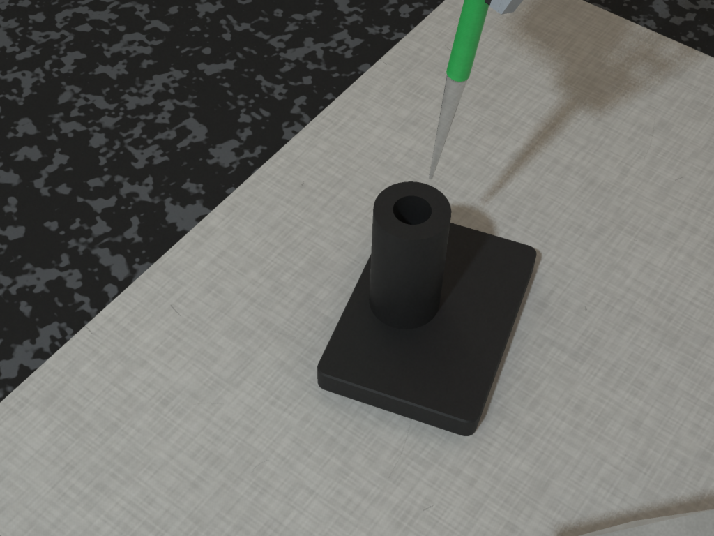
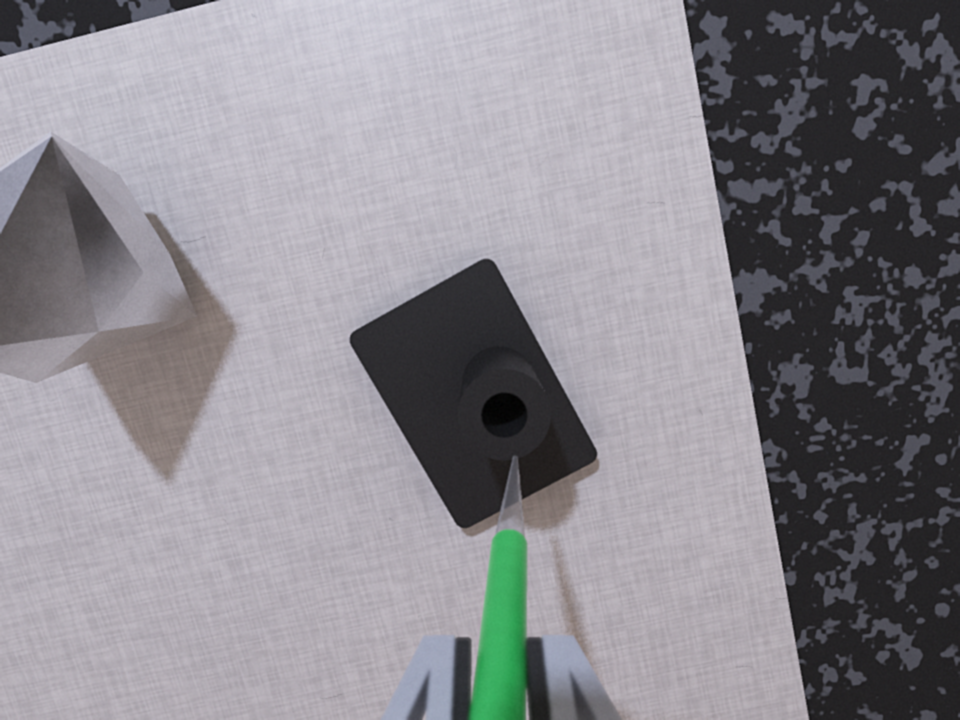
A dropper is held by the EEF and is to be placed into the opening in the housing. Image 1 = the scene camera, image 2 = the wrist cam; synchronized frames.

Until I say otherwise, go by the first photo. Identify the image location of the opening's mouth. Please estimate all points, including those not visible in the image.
[412, 210]
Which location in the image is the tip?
[430, 178]
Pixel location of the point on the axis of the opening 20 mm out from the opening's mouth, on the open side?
[416, 168]
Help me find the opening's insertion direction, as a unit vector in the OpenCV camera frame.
[-0.02, 0.63, 0.78]
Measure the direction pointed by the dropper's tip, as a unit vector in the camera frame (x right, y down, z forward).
[-0.13, 0.61, 0.79]
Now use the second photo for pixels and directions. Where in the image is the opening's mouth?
[504, 415]
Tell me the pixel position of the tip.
[515, 457]
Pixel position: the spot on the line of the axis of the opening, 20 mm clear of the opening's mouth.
[507, 434]
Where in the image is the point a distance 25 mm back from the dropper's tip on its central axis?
[512, 497]
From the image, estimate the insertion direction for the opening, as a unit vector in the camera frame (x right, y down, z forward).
[0.00, -0.15, 0.99]
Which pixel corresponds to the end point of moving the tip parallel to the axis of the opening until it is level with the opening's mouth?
[513, 450]
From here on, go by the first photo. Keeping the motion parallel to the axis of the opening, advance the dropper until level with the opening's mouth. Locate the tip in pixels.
[429, 191]
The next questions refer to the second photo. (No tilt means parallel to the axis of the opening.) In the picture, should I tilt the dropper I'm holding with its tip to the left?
Yes
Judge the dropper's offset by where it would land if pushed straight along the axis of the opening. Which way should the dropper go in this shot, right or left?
It should go left.
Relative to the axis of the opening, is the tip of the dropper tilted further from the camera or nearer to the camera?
Nearer
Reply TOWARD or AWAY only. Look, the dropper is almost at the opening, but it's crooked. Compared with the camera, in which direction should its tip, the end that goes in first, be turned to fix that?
AWAY
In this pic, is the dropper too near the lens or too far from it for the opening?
Too far
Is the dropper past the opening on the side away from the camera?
Yes
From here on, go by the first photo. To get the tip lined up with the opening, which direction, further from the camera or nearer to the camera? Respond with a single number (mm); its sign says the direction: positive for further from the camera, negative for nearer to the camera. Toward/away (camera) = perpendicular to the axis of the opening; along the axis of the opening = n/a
-9.3
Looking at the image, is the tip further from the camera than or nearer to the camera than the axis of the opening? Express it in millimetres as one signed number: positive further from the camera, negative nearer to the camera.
+9.3
